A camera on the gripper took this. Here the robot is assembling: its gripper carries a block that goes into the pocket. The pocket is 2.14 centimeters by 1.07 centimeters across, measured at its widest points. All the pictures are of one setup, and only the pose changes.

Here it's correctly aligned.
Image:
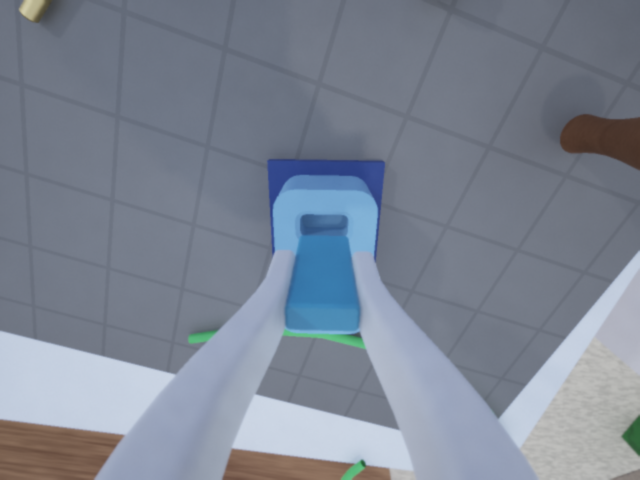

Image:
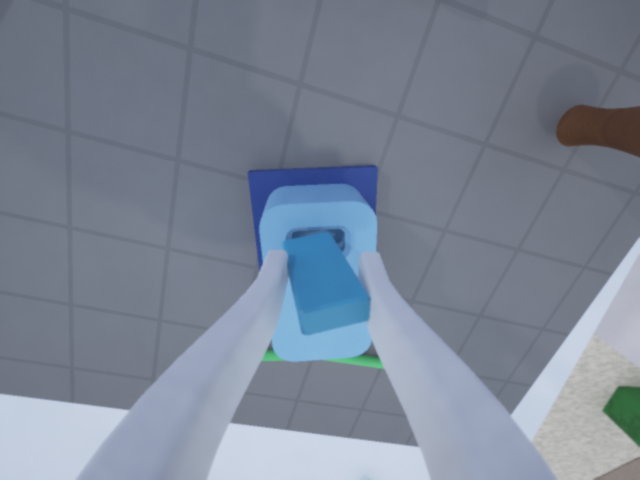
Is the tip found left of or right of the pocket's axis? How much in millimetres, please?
4.3 mm left
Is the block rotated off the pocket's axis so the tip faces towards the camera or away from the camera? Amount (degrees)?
1° towards
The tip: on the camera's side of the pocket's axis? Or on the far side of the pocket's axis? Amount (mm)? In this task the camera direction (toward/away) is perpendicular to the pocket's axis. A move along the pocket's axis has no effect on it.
1.0 mm to the camera's side
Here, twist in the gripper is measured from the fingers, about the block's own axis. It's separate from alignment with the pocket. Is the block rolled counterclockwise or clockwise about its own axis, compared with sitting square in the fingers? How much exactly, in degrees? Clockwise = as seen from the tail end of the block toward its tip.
8° counterclockwise
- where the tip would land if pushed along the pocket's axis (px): x=307, y=243

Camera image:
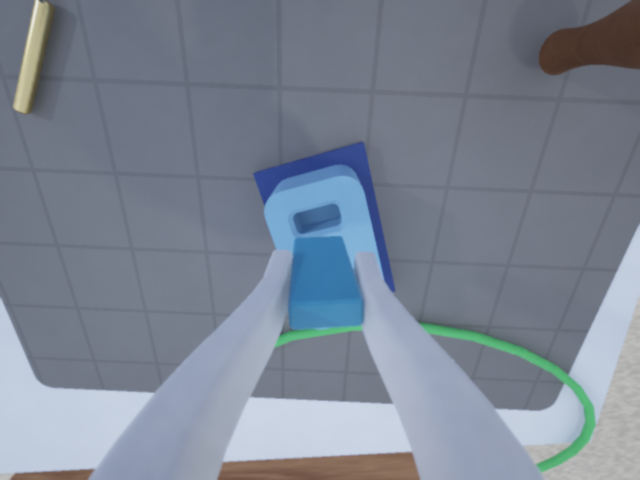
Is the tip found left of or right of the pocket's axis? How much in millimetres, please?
1.3 mm right
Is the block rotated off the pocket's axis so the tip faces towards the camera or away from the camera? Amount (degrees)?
2° away
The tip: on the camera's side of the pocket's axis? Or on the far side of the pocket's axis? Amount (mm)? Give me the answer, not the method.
2.8 mm to the far side
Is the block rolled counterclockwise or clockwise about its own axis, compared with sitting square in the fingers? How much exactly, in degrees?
3° counterclockwise
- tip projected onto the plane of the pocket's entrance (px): x=319, y=226

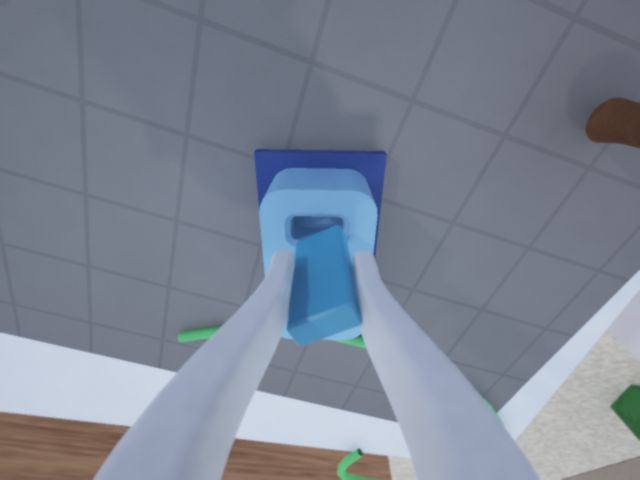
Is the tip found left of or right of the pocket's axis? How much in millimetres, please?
1.7 mm right
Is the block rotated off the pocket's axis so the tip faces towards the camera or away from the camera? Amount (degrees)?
0°
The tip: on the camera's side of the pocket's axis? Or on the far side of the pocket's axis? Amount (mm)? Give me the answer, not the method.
1.9 mm to the far side
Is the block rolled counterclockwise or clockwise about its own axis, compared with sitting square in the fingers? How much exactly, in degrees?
26° counterclockwise
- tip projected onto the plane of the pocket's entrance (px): x=321, y=235

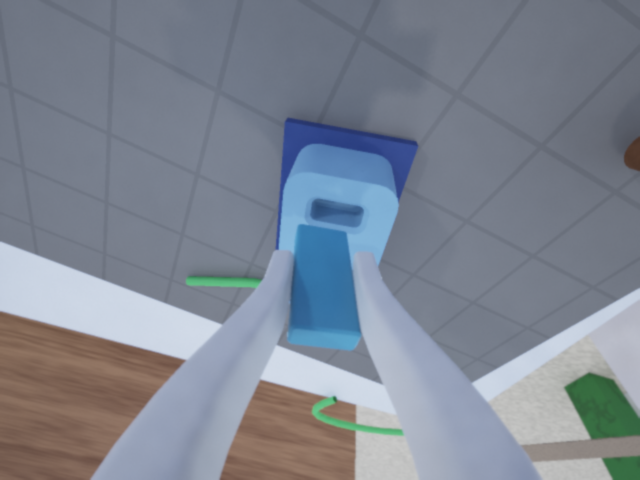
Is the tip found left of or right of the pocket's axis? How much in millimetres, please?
4.8 mm left
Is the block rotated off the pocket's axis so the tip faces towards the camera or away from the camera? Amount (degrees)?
0°
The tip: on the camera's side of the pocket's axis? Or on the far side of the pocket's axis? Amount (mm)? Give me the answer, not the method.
1.9 mm to the far side
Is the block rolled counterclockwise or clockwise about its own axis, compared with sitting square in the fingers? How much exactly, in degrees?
12° clockwise
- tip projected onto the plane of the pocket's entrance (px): x=323, y=218
